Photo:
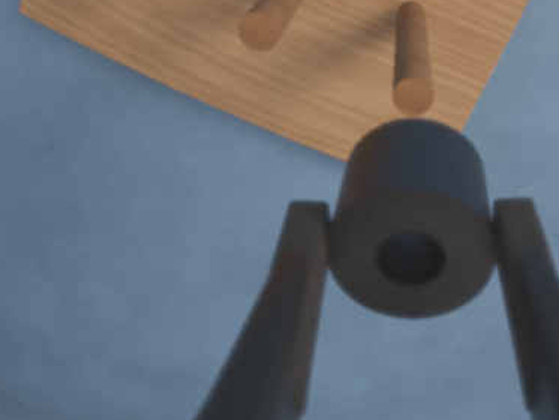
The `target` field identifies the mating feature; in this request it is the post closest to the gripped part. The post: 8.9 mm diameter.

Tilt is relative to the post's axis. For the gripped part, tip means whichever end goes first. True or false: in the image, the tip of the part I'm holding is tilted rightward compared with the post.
True

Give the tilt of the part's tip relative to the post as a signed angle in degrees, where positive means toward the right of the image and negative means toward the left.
+2°

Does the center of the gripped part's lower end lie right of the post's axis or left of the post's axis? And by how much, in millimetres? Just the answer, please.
Left, 0.1 mm

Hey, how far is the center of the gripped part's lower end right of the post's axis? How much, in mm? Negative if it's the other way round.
-0.1

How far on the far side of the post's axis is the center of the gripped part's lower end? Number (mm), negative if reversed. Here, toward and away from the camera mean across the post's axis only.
-1.1

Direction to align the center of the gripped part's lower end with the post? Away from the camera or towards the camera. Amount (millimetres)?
Away, 1.1 mm

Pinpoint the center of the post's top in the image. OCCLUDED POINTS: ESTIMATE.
x=413, y=97

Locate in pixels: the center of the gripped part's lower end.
x=414, y=179

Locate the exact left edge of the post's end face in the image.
x=392, y=97

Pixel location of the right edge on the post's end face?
x=434, y=96

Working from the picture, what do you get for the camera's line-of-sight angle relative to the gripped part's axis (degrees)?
31°

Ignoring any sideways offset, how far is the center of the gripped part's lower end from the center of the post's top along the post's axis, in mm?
35.3 mm

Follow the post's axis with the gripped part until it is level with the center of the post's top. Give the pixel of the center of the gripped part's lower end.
x=412, y=92
